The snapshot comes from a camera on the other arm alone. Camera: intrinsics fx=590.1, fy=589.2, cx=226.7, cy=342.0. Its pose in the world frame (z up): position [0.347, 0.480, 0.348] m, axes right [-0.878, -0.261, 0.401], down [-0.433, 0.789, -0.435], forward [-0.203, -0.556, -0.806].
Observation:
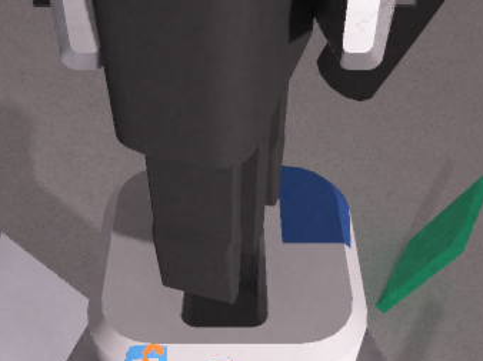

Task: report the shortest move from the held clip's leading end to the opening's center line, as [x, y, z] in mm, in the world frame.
[-0.2, 0.3, 0.1]

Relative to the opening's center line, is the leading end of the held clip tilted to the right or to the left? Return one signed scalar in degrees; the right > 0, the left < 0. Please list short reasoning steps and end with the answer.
Leading end at (223, 238)
20 mm back along its center line: (222, 53)
If it were straight, that would be at (222, 53)
The difference has a component of 0.0 px to the left
At about 12.88 px/mm, that's 0.0 / 12.88 = 0.0 mm
Its tail end leans asin(0.0 / 20) = 0° that way
So: 0

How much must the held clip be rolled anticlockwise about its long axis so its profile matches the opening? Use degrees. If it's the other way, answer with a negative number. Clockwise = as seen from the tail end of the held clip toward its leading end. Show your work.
Across its leading end, its midline runs from (190, 230) to (258, 246)
Matched to the opening, that would run from (187, 238) to (259, 238)
So it's rolled about 19° clockwise
So: 19

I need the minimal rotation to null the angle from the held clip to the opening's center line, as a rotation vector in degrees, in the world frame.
[0, 0, 0]

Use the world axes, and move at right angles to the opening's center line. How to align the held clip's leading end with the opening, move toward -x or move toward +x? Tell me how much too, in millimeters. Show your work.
Move to the right ≈ 0.1 mm, along [-0.88, -0.27, 0.40]
Move further from the camera ≈ -0.4 mm, along [0.24, -0.96, -0.11]
x: 0.1 × -0.88 + -0.4 × 0.24 = -0.2 mm
So: -x, 0.2 mm

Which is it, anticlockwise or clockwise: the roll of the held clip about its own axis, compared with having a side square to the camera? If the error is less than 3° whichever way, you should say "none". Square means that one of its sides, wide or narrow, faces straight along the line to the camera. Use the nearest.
clockwise
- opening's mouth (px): (224, 255)
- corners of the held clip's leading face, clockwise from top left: (215, 182), (279, 196), (233, 304), (161, 285)
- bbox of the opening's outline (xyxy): [179, 195, 269, 327]
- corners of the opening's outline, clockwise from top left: (187, 195), (262, 195), (269, 327), (179, 327)
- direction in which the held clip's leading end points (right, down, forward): [0.00, 0.58, 0.82]
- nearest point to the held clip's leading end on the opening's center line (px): (224, 240)
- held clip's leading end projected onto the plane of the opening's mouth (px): (223, 253)
